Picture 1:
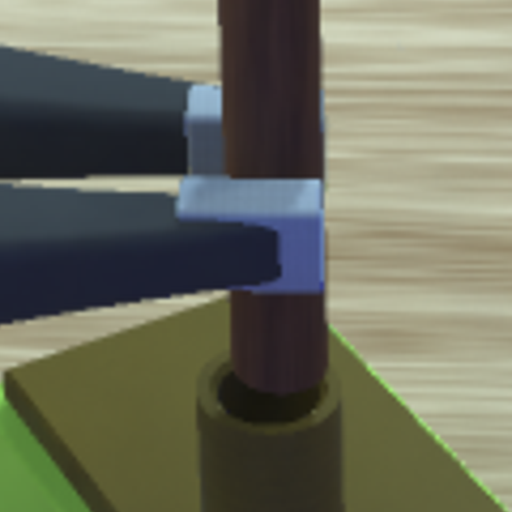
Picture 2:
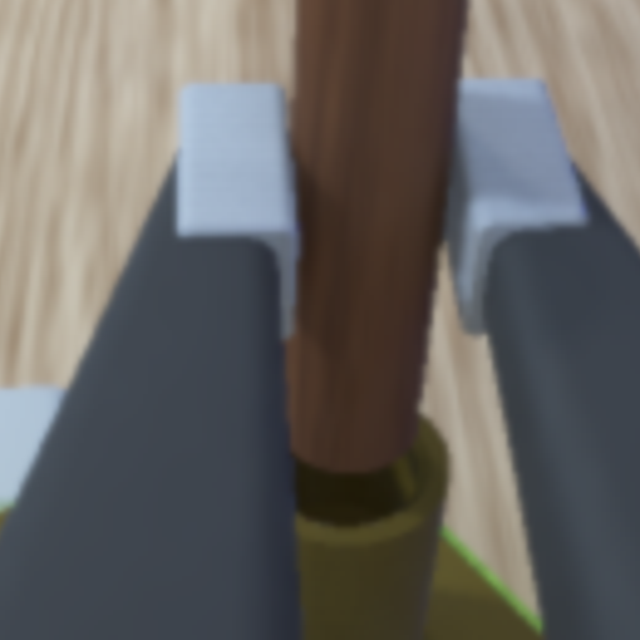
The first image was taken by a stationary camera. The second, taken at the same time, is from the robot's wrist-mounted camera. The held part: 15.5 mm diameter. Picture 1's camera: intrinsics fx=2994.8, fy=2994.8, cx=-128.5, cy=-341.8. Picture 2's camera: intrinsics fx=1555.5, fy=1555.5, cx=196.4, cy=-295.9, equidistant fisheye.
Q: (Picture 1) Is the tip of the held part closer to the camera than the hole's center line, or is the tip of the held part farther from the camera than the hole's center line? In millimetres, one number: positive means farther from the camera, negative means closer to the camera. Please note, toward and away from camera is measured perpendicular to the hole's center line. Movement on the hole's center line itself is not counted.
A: -0.3

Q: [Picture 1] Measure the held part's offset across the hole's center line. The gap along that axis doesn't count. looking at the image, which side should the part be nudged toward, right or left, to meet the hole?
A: left

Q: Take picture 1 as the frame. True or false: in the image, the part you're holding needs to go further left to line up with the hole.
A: True
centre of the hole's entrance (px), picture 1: [268, 387]
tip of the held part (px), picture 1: [279, 363]
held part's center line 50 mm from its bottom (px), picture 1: [271, 101]
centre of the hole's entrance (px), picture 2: [344, 462]
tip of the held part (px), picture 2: [348, 420]
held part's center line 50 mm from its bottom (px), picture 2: [378, 54]
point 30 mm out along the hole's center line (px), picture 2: [362, 269]
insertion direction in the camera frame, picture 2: [0.00, 0.93, 0.38]
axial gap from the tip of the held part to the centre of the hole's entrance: 5.0 mm
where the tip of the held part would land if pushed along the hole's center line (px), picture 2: [345, 449]
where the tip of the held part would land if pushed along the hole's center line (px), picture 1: [280, 388]
